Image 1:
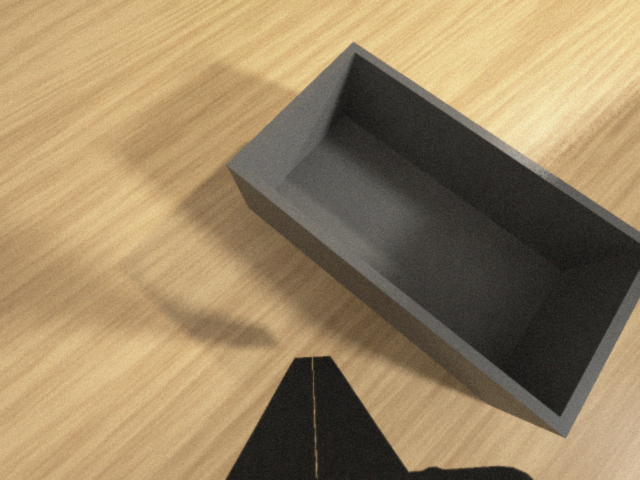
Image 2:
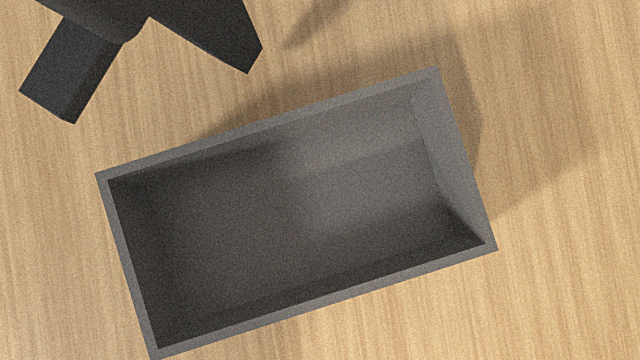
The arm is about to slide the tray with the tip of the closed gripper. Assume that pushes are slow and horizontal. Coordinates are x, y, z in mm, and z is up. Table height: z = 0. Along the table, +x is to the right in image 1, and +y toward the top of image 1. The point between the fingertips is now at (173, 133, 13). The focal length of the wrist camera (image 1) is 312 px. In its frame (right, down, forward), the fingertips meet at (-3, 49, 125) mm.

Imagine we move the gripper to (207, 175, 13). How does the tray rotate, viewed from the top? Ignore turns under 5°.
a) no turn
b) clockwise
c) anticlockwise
a

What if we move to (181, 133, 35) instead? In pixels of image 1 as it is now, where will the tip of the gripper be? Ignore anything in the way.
(335, 370)
